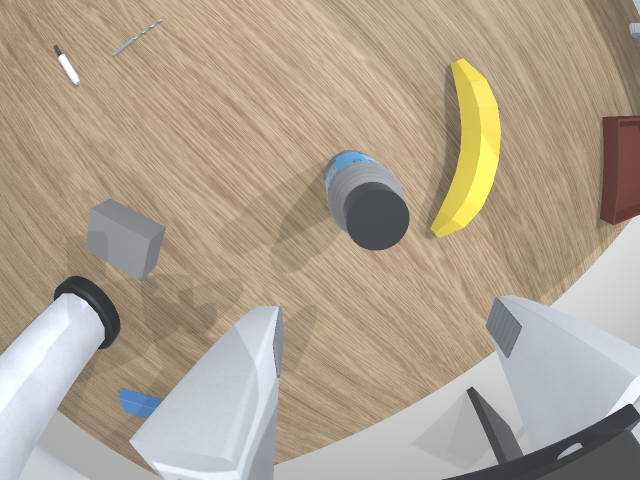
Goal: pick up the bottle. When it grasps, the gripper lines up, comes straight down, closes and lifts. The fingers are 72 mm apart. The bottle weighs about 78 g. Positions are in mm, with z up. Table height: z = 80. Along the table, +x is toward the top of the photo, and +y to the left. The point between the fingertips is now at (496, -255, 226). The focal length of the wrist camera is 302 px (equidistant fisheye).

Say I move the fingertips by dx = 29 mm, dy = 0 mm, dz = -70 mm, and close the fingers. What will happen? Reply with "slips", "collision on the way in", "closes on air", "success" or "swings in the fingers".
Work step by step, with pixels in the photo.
Open fingertips: (293, 183) and (434, 185)
Their height above the table: 76 mm
Way in: clear.
The fingers overlap it by 25 mm from their tips.
Width at the pads: 32 mm
Once gripped, the pads press on it about 30° from head-on.
Weight: about 78 g
Center of mass: (360, 190), 10 mm horizontally from the middle of where it's gripped
The pads can hold that.
Answer: success

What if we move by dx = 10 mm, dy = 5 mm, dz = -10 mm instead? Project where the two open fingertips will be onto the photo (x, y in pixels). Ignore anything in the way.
(270, 278) and (474, 273)

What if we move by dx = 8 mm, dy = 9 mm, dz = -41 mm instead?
(268, 247) and (433, 246)

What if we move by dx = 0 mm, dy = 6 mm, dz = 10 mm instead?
(258, 344) and (488, 332)

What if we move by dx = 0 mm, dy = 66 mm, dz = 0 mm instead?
(111, 311) and (303, 322)
